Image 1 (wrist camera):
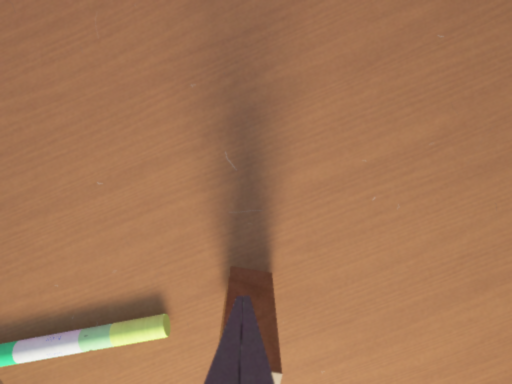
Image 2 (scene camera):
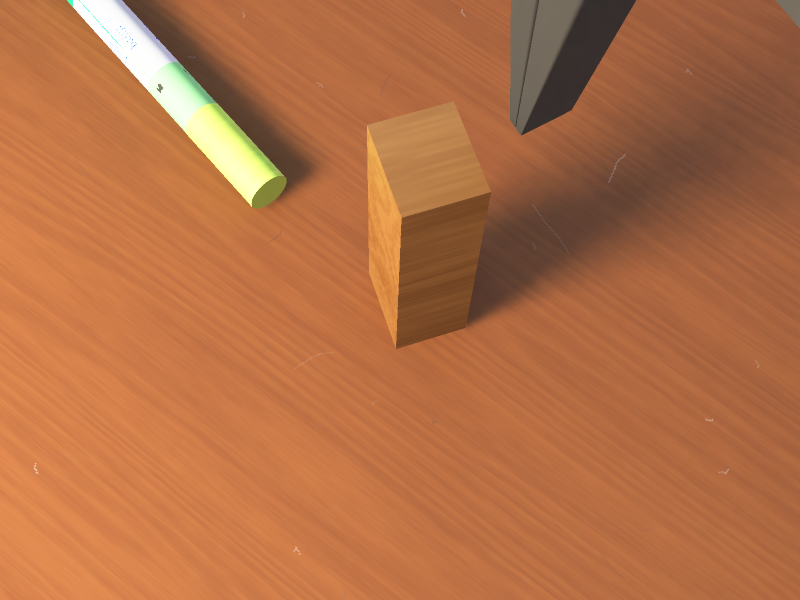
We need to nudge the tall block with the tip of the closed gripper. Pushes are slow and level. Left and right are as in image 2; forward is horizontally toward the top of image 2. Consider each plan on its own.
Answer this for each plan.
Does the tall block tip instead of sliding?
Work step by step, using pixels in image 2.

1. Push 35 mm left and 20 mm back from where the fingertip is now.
Center of mass: [421, 238]
Path: [540, 118] to [422, 177]
The push is 90 mm up, and the edge of the base is 13 mm past the center of mass.
Tipping takes table friction over about 0.1, and most tables have more.
Answer: Yes.

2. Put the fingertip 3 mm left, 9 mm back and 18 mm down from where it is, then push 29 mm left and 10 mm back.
Center of mass: [421, 238]
Path: [524, 175] to [430, 202]
The push is 73 mm up, and the edge of the base is 13 mm past the center of mass.
Tipping takes table friction over about 0.2, and most tables have more.
Answer: Yes.
